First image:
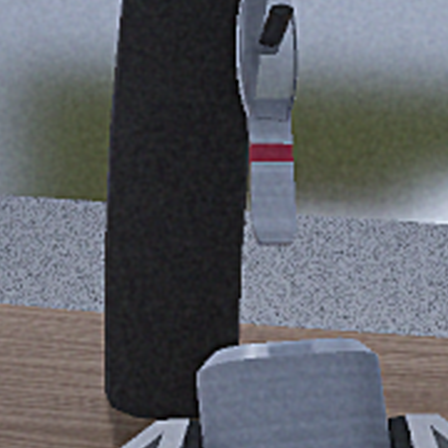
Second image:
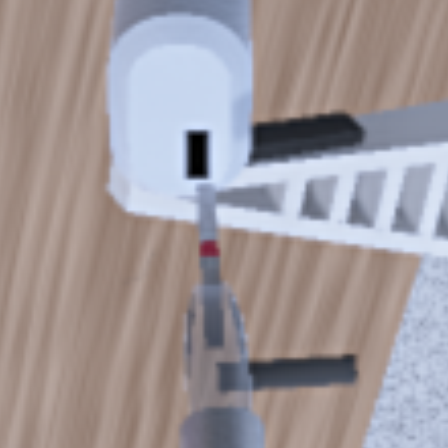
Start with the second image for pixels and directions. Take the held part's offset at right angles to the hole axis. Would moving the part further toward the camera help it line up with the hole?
No
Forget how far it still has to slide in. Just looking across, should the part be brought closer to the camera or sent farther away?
farther away
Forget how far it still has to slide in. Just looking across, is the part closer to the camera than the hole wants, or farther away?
closer
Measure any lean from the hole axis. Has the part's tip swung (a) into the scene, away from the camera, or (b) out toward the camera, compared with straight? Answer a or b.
a
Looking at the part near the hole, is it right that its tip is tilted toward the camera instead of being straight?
No
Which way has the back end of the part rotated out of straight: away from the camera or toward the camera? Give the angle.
Toward the camera, 2°
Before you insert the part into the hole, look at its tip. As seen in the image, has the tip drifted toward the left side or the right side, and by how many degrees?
The left side, 2 degrees
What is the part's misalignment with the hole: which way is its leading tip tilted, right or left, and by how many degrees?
Left, 2 degrees
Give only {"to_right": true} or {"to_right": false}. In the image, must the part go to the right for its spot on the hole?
{"to_right": false}
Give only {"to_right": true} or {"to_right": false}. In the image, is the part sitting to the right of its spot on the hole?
{"to_right": true}
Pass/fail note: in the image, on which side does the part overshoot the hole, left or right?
Right
